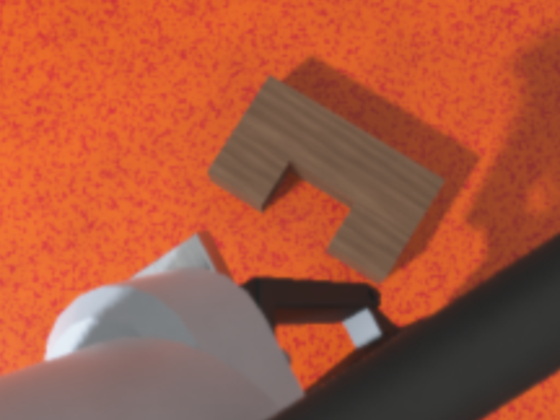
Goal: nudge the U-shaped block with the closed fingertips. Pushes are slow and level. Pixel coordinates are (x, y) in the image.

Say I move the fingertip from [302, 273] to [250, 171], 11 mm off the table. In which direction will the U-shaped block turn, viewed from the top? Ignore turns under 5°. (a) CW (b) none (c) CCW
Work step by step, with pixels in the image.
In the image, it goes mostly up.
The center of mass is at [328, 175].
The push's line passes left of the center of mass.
Pushing up, left of the center of mass, turns it clockwise.
Answer: a
